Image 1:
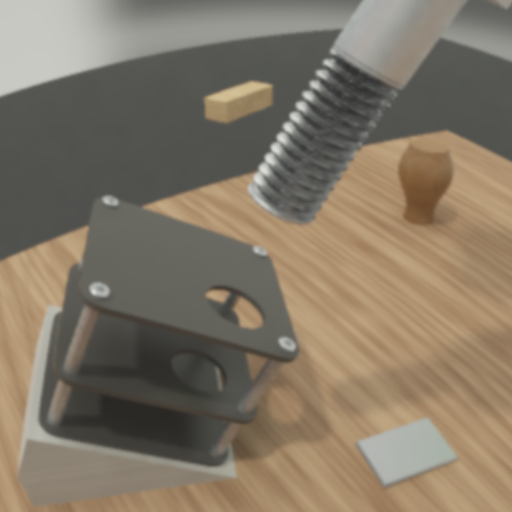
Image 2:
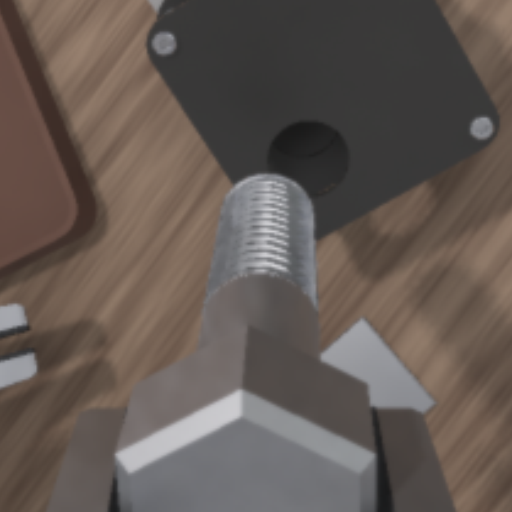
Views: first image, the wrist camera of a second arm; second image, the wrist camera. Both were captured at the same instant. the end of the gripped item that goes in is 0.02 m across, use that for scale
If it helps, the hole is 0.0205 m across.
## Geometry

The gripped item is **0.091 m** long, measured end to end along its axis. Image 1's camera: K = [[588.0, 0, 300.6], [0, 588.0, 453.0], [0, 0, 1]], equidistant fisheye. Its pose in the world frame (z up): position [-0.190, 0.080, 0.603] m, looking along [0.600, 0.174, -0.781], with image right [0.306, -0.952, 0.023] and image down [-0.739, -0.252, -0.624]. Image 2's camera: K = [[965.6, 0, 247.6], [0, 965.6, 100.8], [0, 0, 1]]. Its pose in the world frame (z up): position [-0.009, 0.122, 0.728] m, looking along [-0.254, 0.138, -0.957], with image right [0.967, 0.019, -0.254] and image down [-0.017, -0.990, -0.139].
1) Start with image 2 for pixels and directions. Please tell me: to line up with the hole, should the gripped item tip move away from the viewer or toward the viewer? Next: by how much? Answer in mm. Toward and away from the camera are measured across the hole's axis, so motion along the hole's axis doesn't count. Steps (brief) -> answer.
Image 2: tip at [268, 215], hole at [308, 159]
Image 1: tip at [280, 204], hole at [236, 305]
Let g be the gap along the axis, d the offset away from image 2's camera, and s the offset to the right in image 2
s ≈ -10.5 mm
In image 2 it looks 10.0 mm out along the axis: 0.36 g + 0.93 d + 0.06 s = 10.0
In image 1 it looks 29.2 mm out along the axis: 0.87 g - 0.01 d + 0.49 s = 29.2
Solving: g = 39.4 mm, d = -3.8 mm
So: away, 3.8 mm
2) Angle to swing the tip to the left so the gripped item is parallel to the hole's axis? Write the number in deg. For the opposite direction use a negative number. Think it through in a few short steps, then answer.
Tip at [268, 215]
50 mm back along its center line: [259, 344]
If it were straight, that would be at [274, 342]
The difference has a component of 15.2 px to the left
At about 6.26 px/mm, that's 15.2 / 6.26 = 2.4 mm
Its back end leans asin(2.4 / 50) = 3° that way, so its tip points to the right
So: 3
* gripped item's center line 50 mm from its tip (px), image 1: [383, 45]
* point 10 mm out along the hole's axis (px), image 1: [250, 281]
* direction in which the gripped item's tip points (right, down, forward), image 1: [-0.49, 0.58, 0.65]
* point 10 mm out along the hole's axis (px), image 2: [311, 174]
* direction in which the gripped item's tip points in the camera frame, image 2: [0.05, -0.30, 0.95]
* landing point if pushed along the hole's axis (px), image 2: [264, 150]
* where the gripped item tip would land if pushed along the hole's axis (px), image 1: [216, 314]
